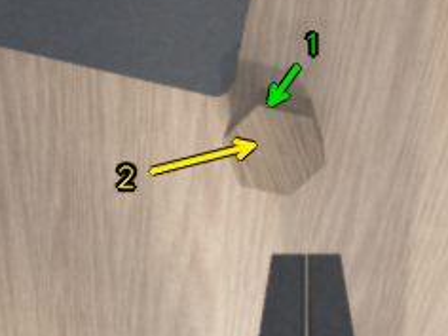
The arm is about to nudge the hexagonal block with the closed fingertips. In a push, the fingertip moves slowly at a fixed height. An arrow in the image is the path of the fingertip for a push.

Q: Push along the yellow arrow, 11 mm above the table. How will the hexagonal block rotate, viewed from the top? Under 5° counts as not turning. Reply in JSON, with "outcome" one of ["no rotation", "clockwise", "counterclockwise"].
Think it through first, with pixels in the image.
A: The push goes from (152, 170) to (252, 145).
In the image, it goes mostly right.
The center of mass is at (275, 141).
The push's line passes through the center of mass.
Pushing right, through the center of mass, slides it with almost no turn.
Answer: {"outcome": "no rotation"}
